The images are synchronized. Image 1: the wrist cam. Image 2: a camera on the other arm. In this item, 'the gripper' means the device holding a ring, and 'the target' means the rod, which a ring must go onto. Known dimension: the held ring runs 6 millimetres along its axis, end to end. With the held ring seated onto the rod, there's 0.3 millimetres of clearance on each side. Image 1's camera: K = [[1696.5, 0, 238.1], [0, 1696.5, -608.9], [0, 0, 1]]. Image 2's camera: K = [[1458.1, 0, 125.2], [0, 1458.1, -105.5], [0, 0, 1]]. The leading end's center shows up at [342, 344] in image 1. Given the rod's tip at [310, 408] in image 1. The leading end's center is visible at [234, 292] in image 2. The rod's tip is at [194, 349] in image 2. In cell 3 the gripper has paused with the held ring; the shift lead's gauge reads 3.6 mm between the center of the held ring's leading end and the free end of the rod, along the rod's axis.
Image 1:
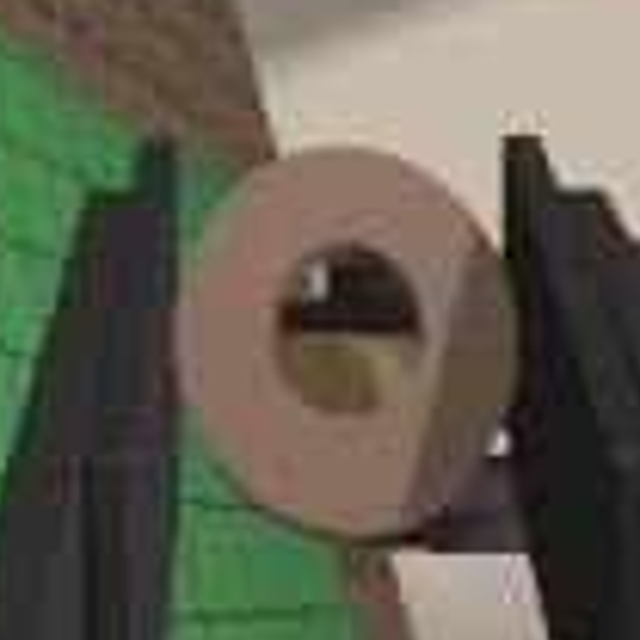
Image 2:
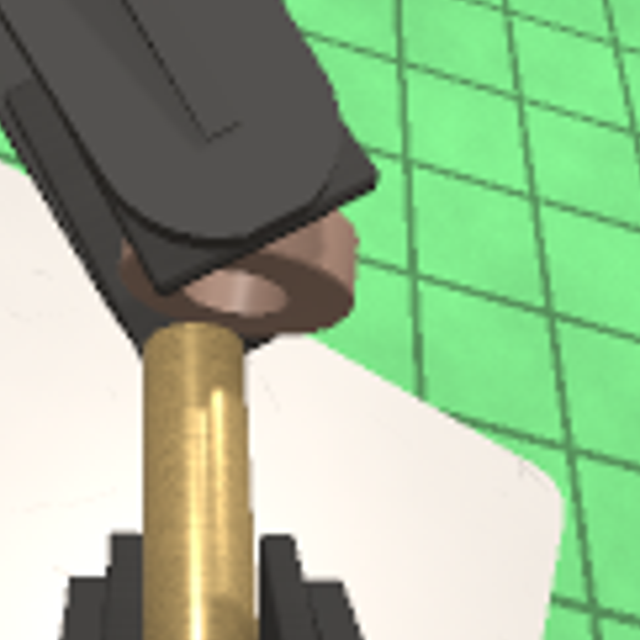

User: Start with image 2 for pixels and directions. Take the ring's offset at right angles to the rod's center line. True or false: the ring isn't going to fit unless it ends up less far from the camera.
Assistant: False

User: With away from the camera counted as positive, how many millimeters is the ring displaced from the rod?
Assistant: -2 mm

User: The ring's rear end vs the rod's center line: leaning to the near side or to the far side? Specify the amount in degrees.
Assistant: near side, 9 degrees

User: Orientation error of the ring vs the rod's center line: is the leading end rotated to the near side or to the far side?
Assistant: far side

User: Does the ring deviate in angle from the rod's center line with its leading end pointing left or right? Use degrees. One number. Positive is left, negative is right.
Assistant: 9
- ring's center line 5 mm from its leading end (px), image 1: [345, 329]
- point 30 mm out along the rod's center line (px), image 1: [211, 427]
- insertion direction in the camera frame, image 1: [0.19, 0.48, 0.86]
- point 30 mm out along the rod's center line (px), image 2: [187, 63]
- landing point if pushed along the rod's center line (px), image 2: [236, 333]
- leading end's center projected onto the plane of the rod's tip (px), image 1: [350, 345]

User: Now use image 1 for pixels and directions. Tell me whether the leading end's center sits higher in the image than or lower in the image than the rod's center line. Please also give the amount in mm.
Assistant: higher, 3 mm
